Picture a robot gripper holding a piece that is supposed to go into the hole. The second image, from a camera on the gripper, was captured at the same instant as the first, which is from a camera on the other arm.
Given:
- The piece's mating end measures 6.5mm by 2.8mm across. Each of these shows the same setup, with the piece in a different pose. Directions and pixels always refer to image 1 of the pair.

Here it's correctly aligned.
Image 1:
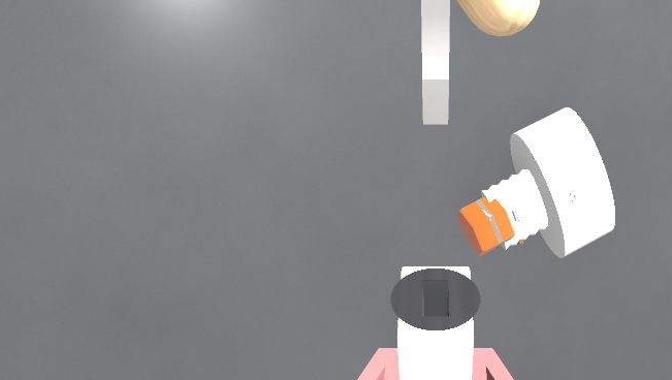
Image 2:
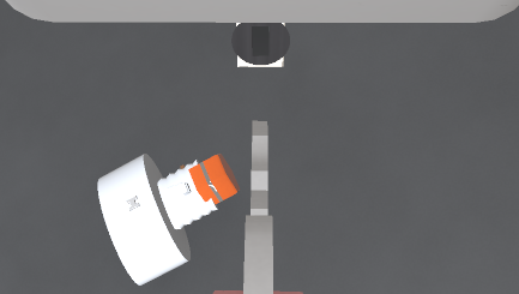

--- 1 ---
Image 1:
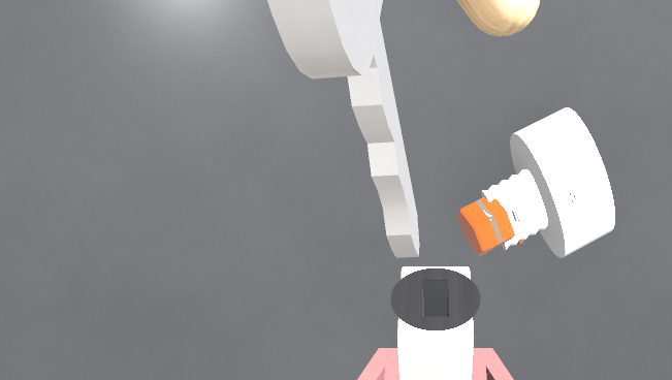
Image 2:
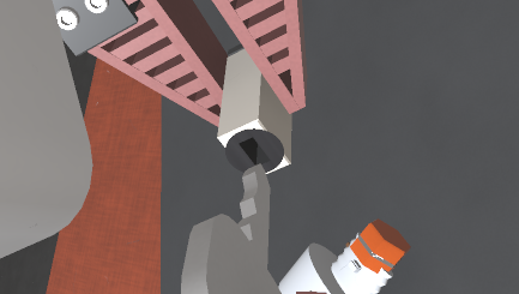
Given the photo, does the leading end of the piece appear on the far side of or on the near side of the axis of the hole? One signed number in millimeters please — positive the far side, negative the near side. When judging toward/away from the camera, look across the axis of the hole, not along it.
-3.9
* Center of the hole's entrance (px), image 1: (435,297)
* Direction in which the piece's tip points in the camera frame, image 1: [0.11, 0.64, 0.76]
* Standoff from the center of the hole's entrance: 11.7 mm

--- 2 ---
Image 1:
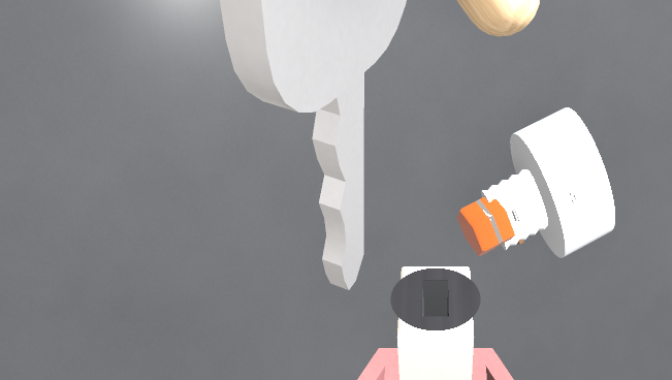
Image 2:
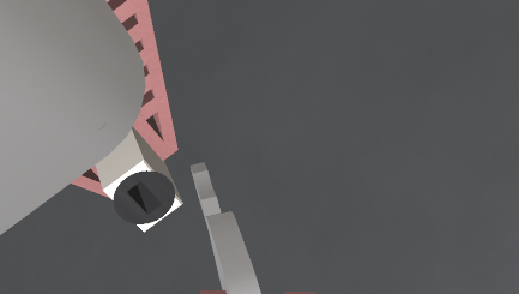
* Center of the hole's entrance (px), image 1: (435,297)
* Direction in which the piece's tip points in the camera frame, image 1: [-0.08, 0.73, 0.68]
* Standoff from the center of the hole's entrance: 3.3 mm

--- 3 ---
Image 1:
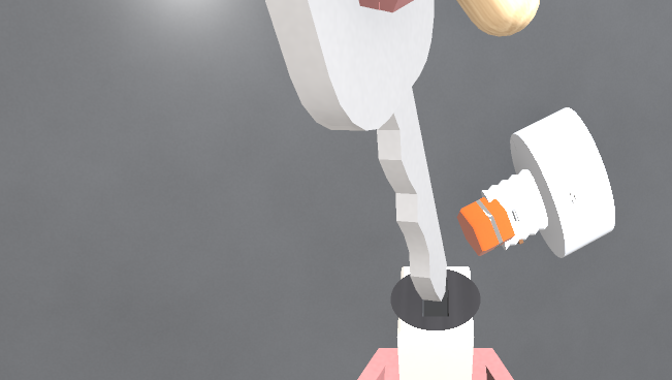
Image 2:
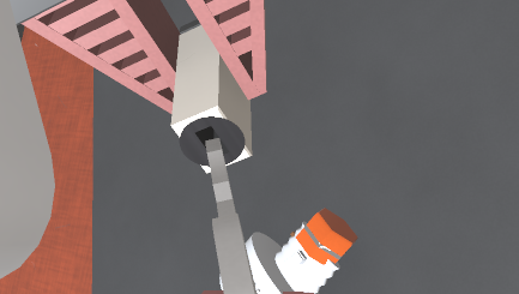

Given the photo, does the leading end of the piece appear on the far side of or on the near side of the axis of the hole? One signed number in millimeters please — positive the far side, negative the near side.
0.0
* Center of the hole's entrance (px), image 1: (435,297)
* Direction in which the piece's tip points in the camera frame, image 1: [0.16, 0.76, 0.63]
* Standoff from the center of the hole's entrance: 0.4 mm
